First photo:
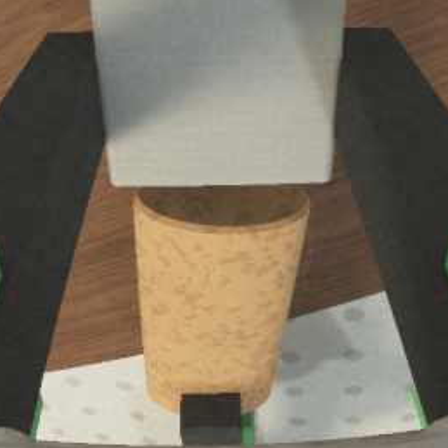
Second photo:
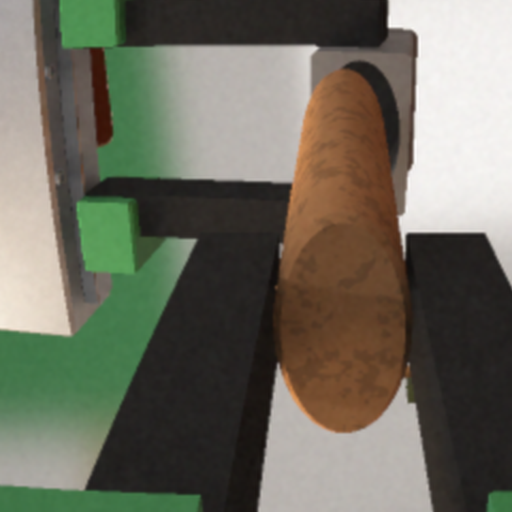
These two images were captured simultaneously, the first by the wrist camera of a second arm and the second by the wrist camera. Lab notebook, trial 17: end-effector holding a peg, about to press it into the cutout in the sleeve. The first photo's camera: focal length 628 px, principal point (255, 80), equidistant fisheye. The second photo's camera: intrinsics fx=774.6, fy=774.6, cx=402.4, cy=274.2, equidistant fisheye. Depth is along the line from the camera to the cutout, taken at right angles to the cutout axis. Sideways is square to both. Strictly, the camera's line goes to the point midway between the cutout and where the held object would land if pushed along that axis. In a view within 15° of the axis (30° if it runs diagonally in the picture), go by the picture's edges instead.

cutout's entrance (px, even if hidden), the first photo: (220, 149)
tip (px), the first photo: (222, 196)
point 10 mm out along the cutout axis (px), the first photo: (221, 185)
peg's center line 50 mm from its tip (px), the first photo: (213, 322)
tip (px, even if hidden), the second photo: (343, 144)
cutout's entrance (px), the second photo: (358, 135)
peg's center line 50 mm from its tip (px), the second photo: (342, 224)
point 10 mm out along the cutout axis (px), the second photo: (355, 145)
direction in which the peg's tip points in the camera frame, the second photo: [-0.07, -0.48, 0.88]
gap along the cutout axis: 10.9 mm
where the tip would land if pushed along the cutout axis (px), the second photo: (347, 134)
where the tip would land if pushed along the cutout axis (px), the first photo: (221, 157)
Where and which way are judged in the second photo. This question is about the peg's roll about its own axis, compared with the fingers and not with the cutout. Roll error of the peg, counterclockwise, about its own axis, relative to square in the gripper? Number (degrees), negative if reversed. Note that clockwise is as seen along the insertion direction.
0
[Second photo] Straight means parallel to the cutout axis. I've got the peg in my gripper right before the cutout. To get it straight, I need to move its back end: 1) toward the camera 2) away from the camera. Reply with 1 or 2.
1
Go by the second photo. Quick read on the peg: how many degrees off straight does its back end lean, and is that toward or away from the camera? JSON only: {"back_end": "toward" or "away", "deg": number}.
{"back_end": "away", "deg": 2}
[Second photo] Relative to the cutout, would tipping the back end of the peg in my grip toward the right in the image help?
No
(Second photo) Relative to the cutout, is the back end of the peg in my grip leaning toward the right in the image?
Yes
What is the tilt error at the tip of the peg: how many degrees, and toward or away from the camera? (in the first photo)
6° toward the camera
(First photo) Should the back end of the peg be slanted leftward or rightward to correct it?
It should be slanted rightward.
